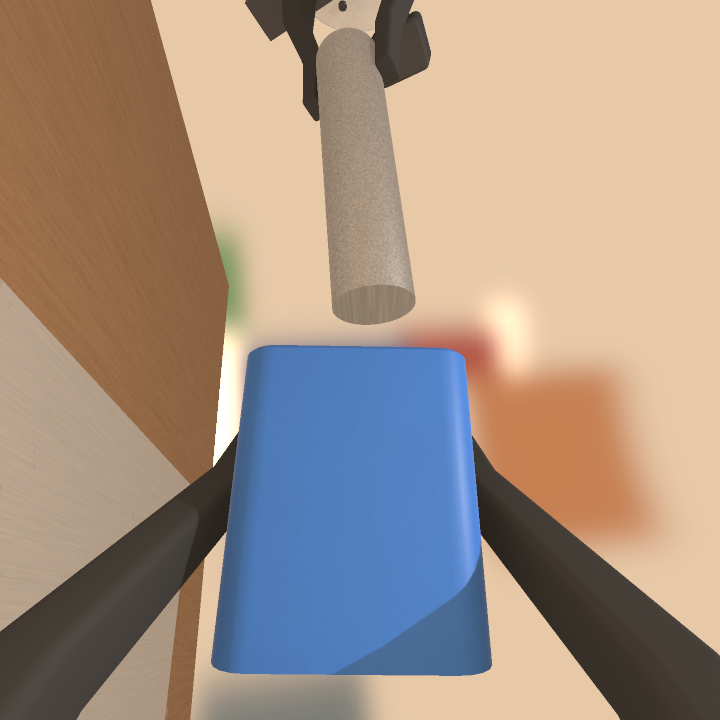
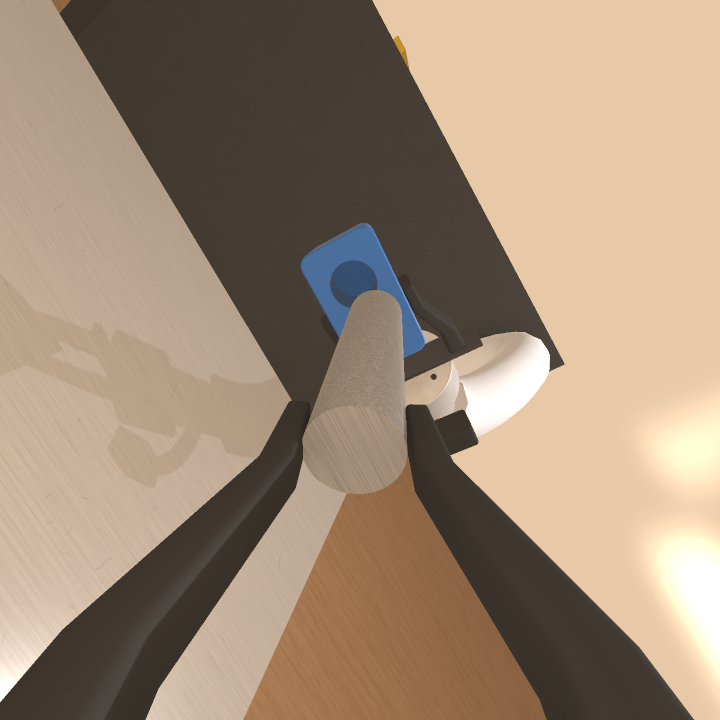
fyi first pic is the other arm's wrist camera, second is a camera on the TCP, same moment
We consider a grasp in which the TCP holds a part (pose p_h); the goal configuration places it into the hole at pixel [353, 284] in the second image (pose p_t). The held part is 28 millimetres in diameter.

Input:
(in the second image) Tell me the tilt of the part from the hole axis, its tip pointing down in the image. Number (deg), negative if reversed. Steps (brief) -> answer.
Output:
Tip at (375, 315)
50 mm back along its center line: (369, 351)
If it were straight, that would be at (379, 345)
The difference has a component of 6.0 px down in the image
At about 2.25 px/mm, that's 6.0 / 2.25 = 2.7 mm
Its tail end leans asin(2.7 / 50) = 3° that way, so its tip points up in the image
=> -3
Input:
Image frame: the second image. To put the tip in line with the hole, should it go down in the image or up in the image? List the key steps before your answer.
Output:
Tip at (375, 315), hole at (353, 284)
Gap along the axis ≈ 31.5 mm
Pushed straight in, it lands at (373, 302)
Its miss has a component of 18.0 px down in the image
Scale that way ≈ 1.64 px/mm
Offset = 18.0 / 1.64 = 11.0 mm
=> up
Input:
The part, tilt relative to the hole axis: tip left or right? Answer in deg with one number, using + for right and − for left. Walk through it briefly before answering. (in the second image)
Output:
Tip at (375, 315)
50 mm back along its center line: (369, 351)
If it were straight, that would be at (379, 345)
The difference has a component of 9.4 px left
At about 2.38 px/mm, that's 9.4 / 2.38 = 3.9 mm
Its tail end leans asin(3.9 / 50) = 4° that way, so its tip points right
=> 4
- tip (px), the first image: (373, 306)
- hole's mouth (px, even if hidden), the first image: (354, 409)
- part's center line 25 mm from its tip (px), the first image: (367, 244)
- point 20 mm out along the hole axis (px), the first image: (355, 355)
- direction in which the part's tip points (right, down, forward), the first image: [0.08, 0.93, -0.35]
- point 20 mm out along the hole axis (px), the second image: (353, 291)
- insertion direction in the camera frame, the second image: [0.00, -0.35, 0.94]
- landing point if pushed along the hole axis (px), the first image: (374, 398)
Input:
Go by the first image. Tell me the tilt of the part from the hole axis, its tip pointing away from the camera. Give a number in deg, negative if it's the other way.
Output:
1
